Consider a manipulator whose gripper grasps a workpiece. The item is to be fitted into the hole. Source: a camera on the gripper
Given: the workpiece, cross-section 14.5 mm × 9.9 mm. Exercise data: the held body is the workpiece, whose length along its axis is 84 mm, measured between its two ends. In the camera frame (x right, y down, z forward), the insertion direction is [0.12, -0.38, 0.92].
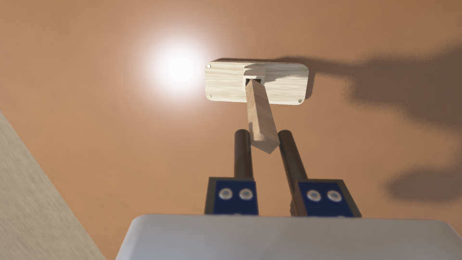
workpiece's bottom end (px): (255, 86)
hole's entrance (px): (253, 84)
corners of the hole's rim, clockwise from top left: (245, 78), (261, 79), (260, 90), (245, 89)
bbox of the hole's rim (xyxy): [245, 78, 261, 90]
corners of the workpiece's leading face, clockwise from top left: (251, 78), (264, 86), (258, 94), (245, 87)
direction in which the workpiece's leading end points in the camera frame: [0.02, -0.57, 0.82]

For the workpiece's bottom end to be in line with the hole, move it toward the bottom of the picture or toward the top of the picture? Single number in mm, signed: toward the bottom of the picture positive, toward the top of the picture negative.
-1

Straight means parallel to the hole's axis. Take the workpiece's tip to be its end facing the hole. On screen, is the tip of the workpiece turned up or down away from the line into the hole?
up

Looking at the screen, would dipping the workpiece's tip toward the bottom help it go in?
Yes

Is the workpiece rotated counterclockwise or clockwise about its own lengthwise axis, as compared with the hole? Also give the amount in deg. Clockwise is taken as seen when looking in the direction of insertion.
clockwise, 30°

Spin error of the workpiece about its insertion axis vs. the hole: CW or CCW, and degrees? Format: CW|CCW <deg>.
CW 30

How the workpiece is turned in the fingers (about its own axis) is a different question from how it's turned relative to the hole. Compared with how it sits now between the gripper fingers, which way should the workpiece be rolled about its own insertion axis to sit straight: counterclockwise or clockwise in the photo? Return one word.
counterclockwise

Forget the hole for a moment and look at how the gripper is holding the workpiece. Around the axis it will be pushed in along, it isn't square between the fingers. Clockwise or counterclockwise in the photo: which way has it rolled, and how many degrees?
clockwise, 30 degrees
